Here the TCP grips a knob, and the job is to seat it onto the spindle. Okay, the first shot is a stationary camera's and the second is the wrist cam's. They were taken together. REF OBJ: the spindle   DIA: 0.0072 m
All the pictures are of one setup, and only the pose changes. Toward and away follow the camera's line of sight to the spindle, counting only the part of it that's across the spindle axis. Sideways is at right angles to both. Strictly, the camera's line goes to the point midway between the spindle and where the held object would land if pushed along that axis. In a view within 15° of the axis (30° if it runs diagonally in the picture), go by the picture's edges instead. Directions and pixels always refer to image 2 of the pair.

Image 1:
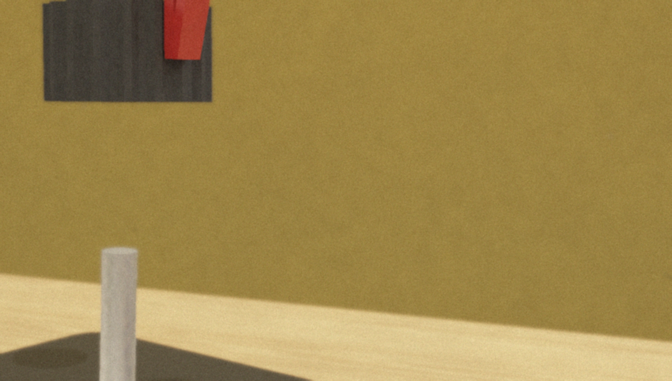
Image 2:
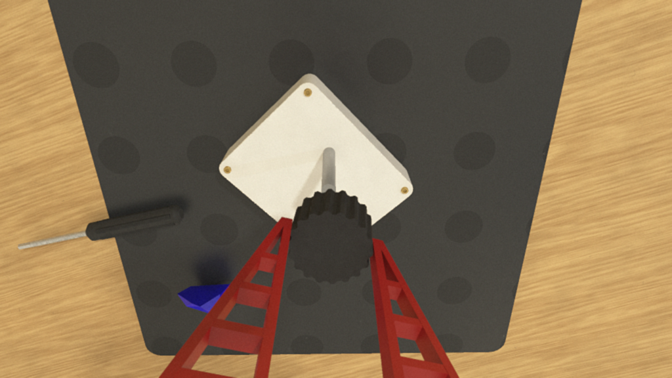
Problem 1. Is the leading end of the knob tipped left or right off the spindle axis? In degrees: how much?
Right, 3.5°
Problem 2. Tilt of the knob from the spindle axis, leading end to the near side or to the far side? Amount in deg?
Far side, 1.4°
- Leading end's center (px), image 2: (332, 224)
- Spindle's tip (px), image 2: (328, 190)

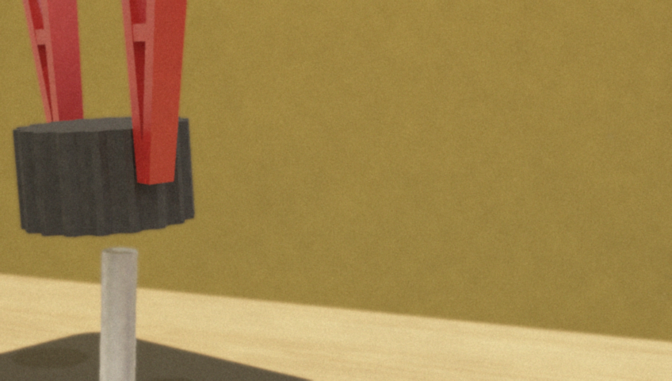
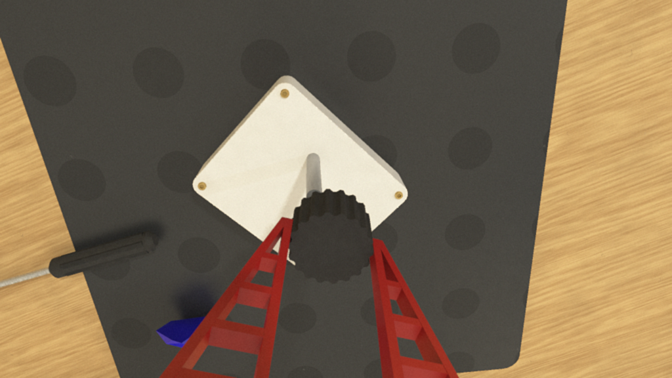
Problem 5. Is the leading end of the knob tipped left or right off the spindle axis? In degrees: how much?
Right, 3.3°
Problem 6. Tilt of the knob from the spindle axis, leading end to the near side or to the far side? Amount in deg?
Near side, 3.7°
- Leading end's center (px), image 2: (330, 223)
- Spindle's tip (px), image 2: (314, 197)

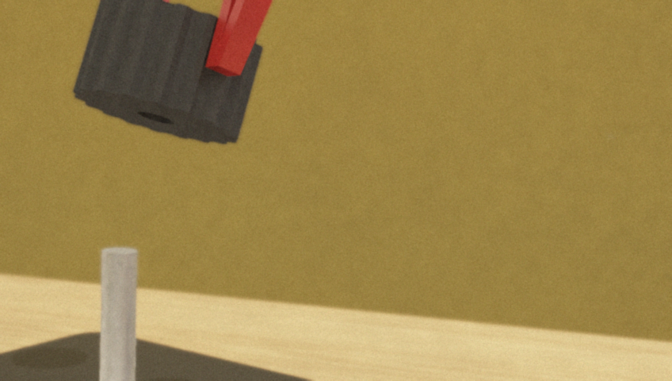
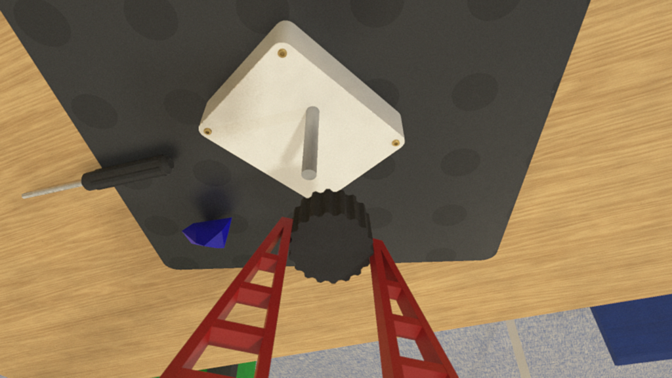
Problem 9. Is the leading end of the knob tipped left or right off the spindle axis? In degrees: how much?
Right, 0.7°
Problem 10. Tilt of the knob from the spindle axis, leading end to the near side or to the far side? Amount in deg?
Far side, 20.0°
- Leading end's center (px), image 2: (330, 223)
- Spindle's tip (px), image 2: (308, 174)

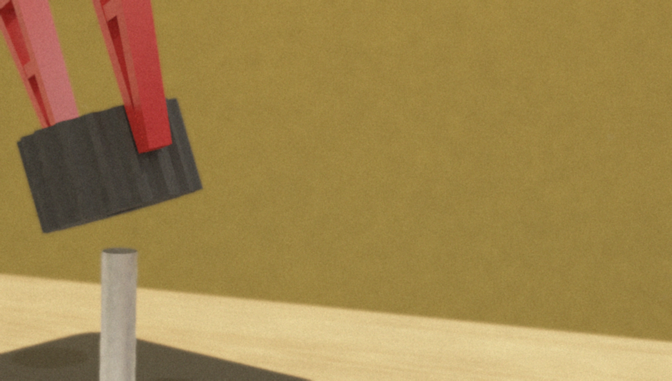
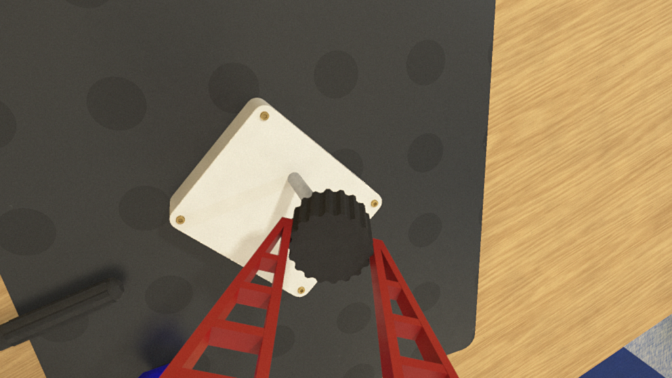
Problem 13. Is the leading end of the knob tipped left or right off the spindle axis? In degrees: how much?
Right, 19.1°
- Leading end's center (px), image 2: (330, 223)
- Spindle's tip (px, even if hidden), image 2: (320, 214)

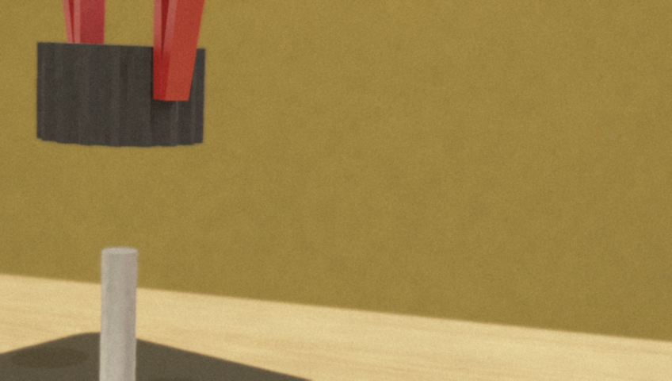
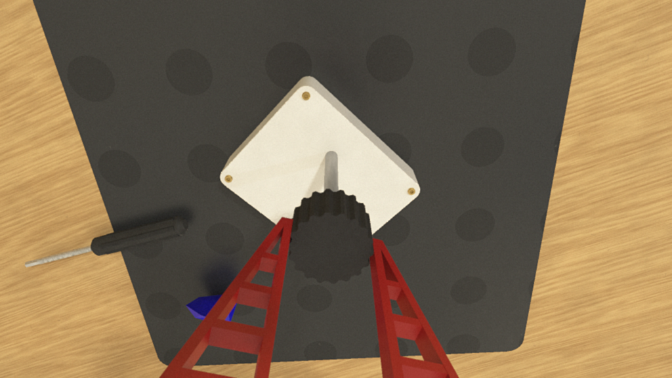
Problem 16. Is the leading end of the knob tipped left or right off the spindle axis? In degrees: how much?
0.0°
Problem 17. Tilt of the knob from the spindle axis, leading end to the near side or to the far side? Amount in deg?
0.0°
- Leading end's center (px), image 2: (330, 223)
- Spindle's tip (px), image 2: (331, 197)

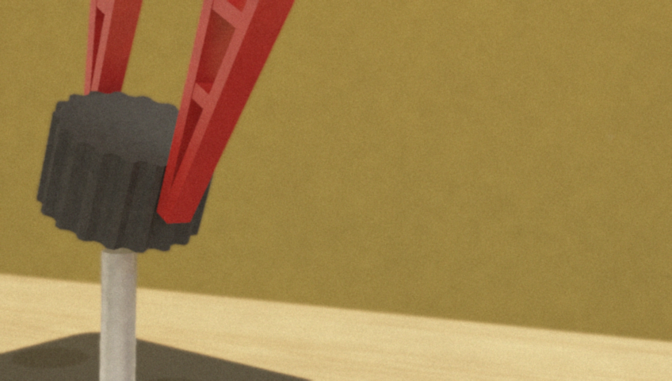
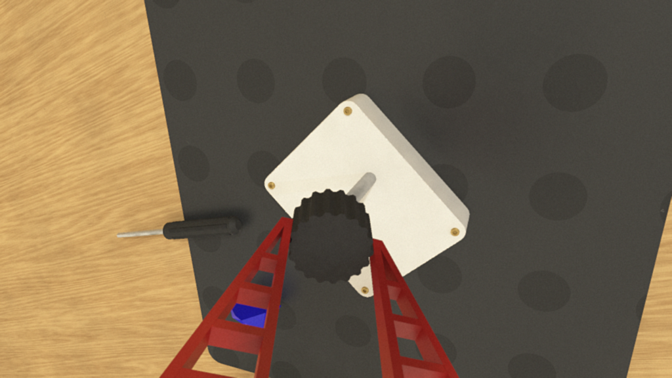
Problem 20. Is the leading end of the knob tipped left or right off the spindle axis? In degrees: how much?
Left, 20.3°
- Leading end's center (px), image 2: (330, 223)
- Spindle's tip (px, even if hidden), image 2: (338, 214)
